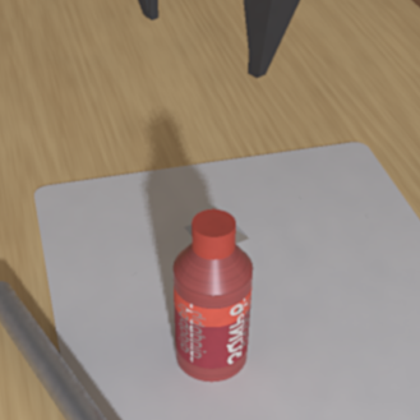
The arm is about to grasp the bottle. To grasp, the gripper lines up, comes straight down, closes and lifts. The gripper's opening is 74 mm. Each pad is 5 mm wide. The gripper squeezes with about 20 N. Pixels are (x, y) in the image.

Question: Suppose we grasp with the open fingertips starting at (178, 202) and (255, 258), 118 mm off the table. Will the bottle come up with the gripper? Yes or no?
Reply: Yes
